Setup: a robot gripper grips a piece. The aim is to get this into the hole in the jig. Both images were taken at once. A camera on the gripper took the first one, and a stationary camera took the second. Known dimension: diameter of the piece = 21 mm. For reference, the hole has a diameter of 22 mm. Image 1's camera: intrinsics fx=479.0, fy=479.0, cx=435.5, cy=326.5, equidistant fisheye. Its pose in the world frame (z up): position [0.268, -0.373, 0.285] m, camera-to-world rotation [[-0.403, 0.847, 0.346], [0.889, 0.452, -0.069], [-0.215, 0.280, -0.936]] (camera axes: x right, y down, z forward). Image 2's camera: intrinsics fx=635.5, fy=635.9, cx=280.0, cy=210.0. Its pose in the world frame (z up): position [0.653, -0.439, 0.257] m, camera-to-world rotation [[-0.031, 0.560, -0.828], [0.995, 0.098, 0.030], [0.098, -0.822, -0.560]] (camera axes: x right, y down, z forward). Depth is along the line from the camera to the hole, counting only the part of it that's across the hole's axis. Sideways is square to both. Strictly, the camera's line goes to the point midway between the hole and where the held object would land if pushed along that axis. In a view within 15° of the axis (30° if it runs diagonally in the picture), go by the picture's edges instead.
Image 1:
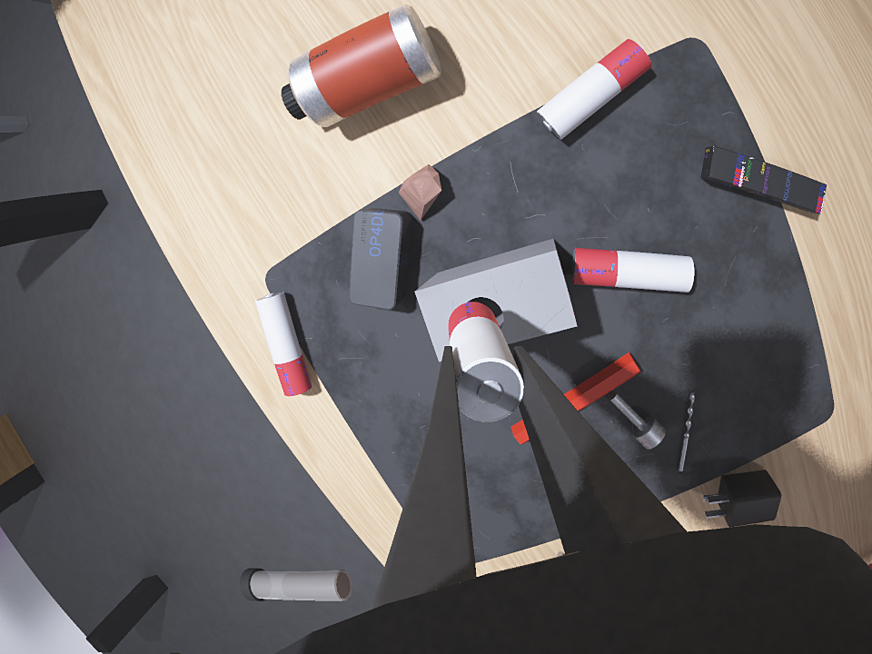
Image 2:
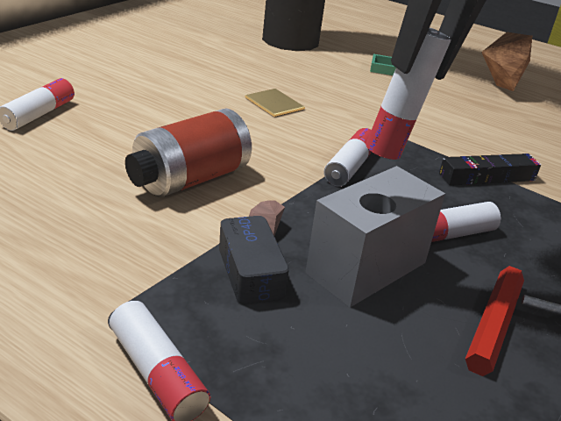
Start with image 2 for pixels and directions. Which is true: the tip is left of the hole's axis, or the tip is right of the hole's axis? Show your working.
Tip at (382, 150), hole at (377, 203)
Gap along the axis ≈ 32.2 mm
Pushed straight in, it lands at (372, 198)
Its miss has a component of 6.2 px left
Scale that way ≈ 1.7 px/mm
Offset = 6.2 / 1.7 = 3.6 mm
Answer: Left
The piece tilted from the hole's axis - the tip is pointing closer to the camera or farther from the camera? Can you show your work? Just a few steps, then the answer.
If it were straight, the piece would be seen about 63° from end-on
It's seen about 70° from end-on
Its back end leans 70 - 63 = 7° farther from the camera, so its tip points closer to the camera
Answer: Closer
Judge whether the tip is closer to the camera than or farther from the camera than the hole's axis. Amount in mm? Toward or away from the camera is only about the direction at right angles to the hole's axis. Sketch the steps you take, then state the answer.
Image 2: tip at (382, 150), hole at (377, 203)
Image 1: tip at (472, 325), hole at (481, 318)
Let g be the gap along the axis, d the offset away from image 2's camera, and s the offset to the right in image 2
s ≈ -3.7 mm
In image 2 it looks 29.7 mm out along the axis: 0.85 g + 0.53 d = 29.7
In image 1 it looks 4.3 mm out along the axis: 0.29 g - 0.93 d + 0.22 s = 4.3
Solving: g = 32.1 mm, d = 4.5 mm
Answer: Farther, 4.5 mm
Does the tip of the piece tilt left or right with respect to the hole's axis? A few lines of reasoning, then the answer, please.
Tip at (382, 150)
50 mm back along its center line: (417, 68)
If it were straight, that would be at (400, 67)
The difference has a component of 16.3 px right
At about 1.91 px/mm, that's 16.3 / 1.91 = 8.5 mm
Its back end leans asin(8.5 / 50) = 10° that way, so its tip points left
Answer: Left
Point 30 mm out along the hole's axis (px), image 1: (473, 336)
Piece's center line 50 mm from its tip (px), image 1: (483, 366)
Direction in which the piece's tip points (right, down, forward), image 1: [0.00, -0.28, 0.96]
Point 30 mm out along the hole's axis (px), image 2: (387, 159)
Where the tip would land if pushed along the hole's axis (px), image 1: (481, 307)
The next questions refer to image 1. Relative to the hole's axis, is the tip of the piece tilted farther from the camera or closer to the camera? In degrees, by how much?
Farther, 5°
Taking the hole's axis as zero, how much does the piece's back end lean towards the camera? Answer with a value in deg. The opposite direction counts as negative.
5
